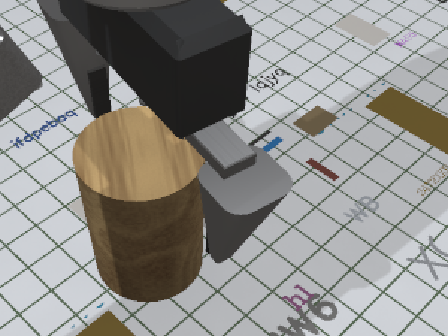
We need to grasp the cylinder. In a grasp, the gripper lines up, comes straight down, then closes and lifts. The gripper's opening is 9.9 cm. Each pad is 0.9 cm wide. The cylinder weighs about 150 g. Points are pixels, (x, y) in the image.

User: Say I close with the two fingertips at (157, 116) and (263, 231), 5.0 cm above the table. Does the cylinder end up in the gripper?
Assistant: No.
